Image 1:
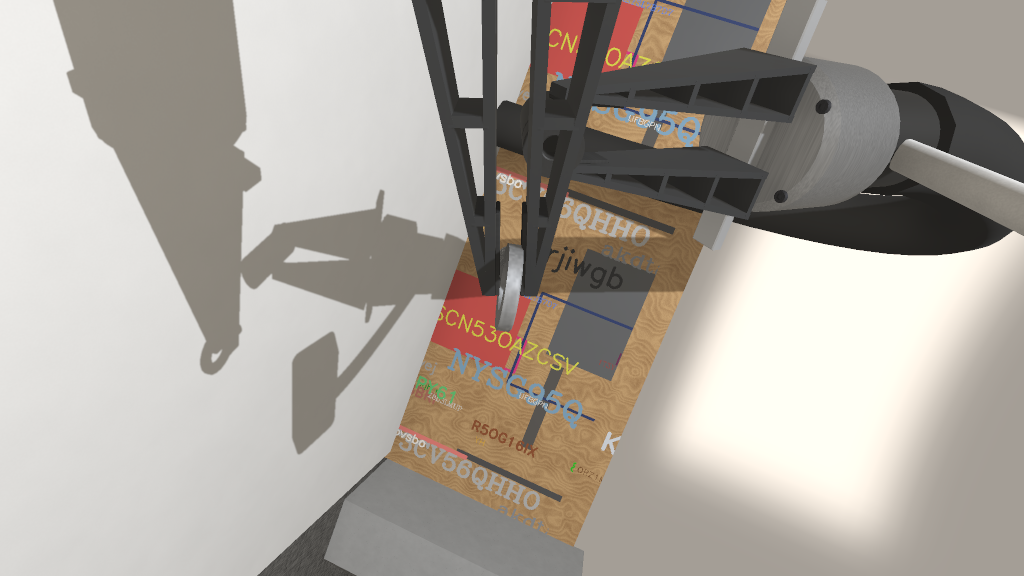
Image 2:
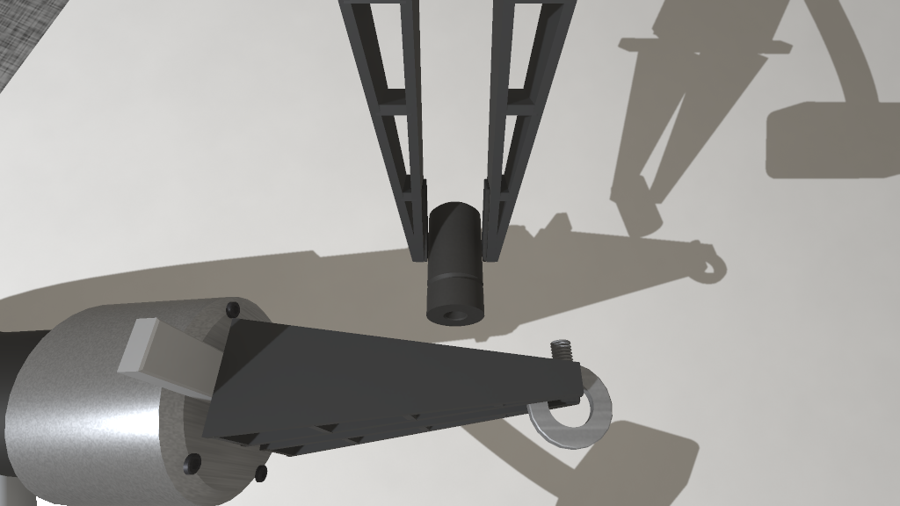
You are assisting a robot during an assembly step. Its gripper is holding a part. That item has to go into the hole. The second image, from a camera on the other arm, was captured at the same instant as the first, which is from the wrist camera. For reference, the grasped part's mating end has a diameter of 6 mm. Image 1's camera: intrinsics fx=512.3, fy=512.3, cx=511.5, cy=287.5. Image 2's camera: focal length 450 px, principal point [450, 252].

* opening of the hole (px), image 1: [553, 148]
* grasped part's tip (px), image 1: [508, 254]
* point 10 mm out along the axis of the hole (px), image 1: [556, 159]
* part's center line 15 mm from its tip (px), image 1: [508, 282]
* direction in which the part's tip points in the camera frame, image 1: [-0.01, -0.53, 0.85]
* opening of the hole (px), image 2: [455, 316]
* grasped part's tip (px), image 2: [560, 342]
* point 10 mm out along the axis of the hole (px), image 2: [455, 349]
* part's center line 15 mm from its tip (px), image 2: [567, 394]
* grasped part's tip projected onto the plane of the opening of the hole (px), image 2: [557, 324]
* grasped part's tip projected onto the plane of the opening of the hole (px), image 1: [508, 246]
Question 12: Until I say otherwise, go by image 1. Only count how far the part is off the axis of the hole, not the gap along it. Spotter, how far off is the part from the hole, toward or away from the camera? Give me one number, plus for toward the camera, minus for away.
-27.6 mm
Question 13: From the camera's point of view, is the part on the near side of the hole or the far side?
The far side.
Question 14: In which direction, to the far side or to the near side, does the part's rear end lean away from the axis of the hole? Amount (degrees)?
0.9° to the far side
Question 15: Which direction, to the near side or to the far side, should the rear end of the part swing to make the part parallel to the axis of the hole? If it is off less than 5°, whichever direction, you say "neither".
neither
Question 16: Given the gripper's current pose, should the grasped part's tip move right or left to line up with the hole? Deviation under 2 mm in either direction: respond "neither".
right
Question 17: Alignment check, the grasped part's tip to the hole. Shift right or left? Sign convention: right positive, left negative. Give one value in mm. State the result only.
15.5
